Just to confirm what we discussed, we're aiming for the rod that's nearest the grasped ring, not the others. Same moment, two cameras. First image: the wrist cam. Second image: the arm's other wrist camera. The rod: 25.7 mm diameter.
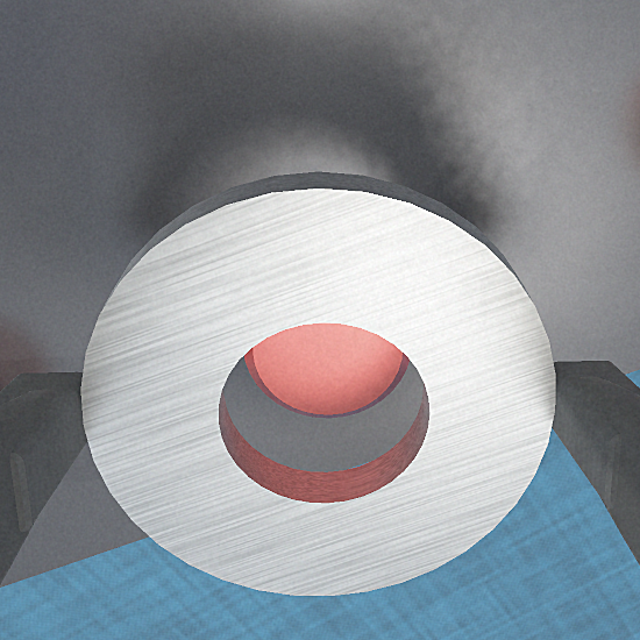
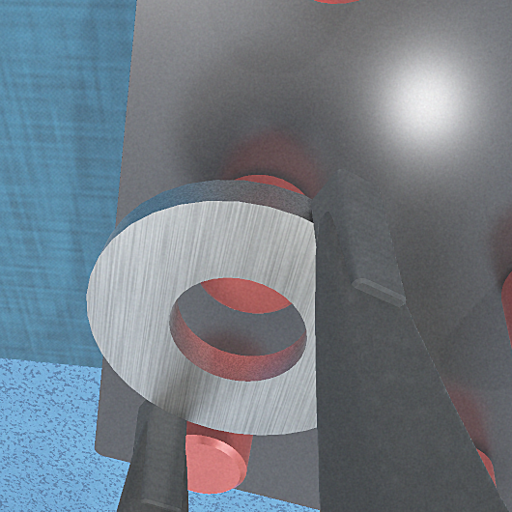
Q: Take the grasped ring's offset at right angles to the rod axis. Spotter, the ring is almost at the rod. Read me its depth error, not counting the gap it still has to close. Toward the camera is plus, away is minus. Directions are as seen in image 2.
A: +0.7 mm

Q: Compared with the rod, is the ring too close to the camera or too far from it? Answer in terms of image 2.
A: Too close
